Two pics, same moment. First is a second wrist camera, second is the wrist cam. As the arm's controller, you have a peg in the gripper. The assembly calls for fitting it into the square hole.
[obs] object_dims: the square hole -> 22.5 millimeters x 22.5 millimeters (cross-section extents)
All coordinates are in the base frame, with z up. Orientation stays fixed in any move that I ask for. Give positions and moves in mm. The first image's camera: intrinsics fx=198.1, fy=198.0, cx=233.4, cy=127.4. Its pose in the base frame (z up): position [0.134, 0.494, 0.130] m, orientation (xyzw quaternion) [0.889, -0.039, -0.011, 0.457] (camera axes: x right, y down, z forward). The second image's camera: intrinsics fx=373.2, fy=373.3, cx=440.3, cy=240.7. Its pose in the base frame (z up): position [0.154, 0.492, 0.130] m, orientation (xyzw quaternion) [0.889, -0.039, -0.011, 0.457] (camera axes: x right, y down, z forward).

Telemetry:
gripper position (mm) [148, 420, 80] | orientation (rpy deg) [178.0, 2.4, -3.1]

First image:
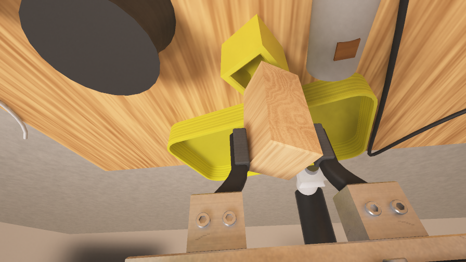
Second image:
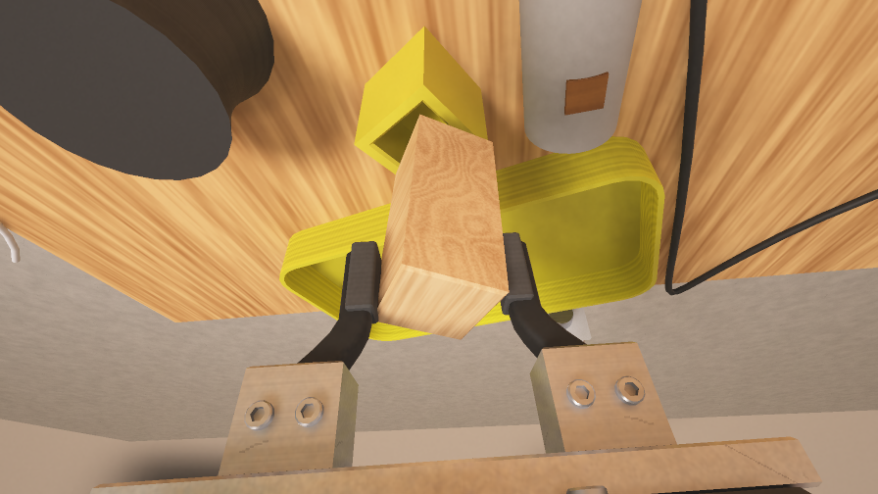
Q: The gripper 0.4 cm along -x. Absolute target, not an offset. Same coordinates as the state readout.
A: [144, 420, 80]

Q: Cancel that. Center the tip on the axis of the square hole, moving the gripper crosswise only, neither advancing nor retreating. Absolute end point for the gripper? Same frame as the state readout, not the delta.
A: [141, 416, 80]
